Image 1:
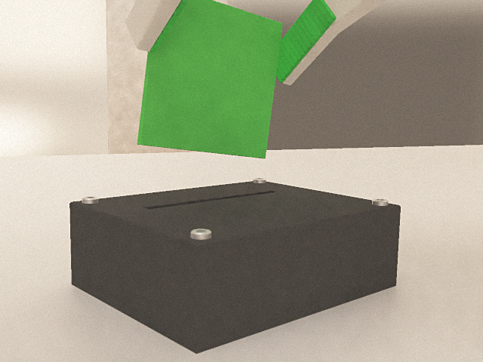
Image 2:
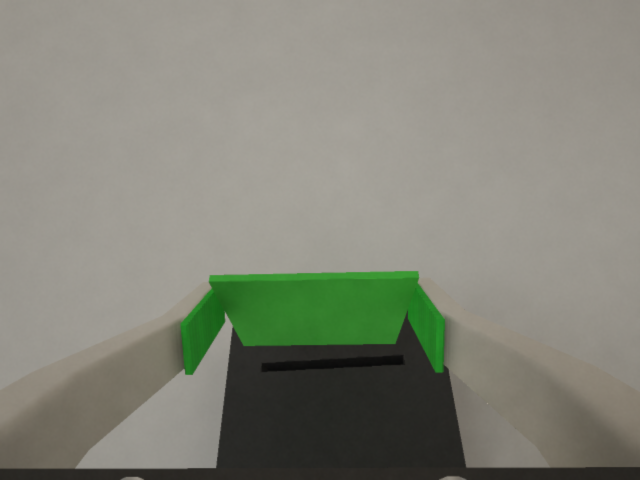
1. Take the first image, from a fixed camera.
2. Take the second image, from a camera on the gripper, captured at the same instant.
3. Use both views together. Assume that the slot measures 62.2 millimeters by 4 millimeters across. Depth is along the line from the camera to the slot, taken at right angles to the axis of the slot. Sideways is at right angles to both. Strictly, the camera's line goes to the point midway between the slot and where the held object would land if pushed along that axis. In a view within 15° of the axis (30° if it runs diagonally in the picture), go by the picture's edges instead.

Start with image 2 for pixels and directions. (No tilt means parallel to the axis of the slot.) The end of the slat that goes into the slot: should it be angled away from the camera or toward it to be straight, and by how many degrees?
Toward the camera, 4°

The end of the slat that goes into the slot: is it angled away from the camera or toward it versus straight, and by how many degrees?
Away from the camera, 4°

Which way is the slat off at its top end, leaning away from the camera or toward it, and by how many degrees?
Toward the camera, 4°

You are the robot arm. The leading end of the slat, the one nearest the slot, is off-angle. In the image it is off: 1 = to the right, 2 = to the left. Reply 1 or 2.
2

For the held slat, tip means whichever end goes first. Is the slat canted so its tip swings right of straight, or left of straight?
Left

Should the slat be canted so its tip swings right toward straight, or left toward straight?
Right

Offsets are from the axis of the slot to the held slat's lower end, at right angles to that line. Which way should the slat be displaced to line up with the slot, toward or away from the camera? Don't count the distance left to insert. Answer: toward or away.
toward

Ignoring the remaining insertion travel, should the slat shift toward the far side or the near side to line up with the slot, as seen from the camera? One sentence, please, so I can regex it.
It should shift toward the near side.
